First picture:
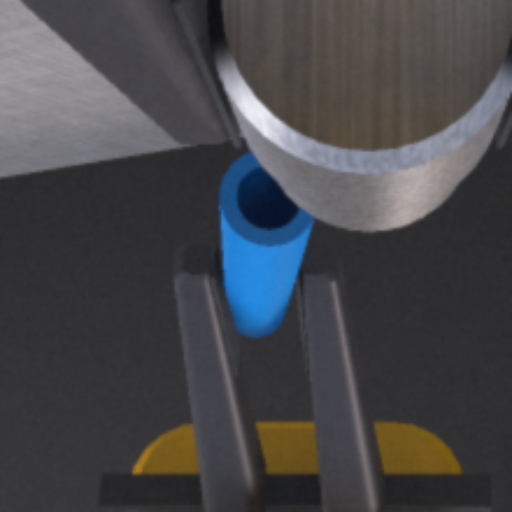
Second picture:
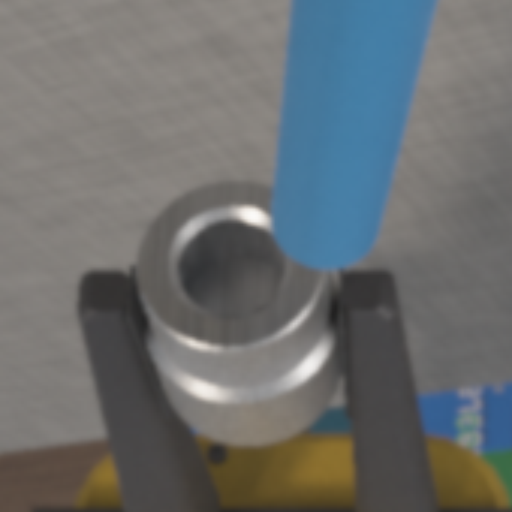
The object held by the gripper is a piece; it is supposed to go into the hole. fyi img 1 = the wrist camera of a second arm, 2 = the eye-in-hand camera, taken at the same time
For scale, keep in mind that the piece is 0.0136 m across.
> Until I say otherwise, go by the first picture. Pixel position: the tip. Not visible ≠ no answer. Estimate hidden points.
(269, 197)
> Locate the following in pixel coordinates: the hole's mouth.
(368, 123)
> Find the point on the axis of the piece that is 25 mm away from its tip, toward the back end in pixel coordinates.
(264, 235)
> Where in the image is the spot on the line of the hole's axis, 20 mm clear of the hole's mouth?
(368, 165)
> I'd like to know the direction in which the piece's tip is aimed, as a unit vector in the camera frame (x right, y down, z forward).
[0.12, -0.02, -0.99]
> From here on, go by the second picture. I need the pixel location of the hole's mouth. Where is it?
(230, 262)
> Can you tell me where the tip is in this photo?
(325, 219)
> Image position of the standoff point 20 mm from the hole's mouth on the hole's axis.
(215, 191)
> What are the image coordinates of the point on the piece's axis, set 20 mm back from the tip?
(339, 138)
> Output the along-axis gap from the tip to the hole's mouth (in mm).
20.6 mm
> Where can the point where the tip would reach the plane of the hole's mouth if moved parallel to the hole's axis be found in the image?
(331, 290)
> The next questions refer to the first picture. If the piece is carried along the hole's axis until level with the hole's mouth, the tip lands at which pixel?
(254, 159)
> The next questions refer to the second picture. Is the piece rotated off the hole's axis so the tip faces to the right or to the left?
left
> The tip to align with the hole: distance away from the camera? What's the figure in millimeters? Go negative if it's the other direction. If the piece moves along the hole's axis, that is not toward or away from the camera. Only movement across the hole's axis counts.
6.5
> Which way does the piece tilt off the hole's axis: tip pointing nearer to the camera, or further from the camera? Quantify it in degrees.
further, 2°
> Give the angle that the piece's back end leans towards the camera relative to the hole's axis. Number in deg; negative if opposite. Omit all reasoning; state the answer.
2
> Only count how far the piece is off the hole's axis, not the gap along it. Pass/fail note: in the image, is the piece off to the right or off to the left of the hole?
Off to the right
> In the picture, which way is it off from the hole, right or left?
right
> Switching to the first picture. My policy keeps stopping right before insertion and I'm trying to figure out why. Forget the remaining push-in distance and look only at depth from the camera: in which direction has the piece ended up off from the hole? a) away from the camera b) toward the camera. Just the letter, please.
b
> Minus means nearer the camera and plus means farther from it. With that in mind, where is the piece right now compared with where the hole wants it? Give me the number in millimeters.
-1.7 mm
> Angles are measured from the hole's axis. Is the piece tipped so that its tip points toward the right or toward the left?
Its tip points toward the right.
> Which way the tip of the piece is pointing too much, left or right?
It points too much to the right.
